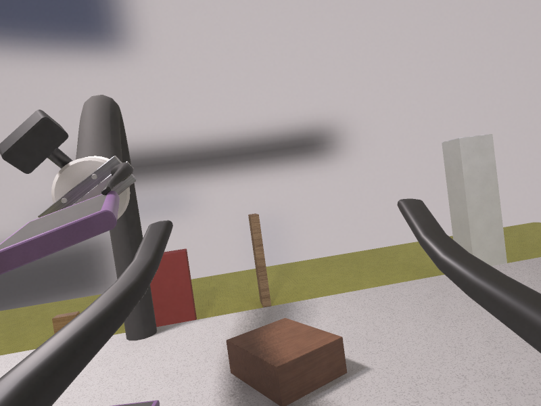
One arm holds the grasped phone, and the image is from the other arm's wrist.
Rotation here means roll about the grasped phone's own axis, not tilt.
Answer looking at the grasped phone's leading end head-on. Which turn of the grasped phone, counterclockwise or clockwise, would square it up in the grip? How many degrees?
counterclockwise, 18°
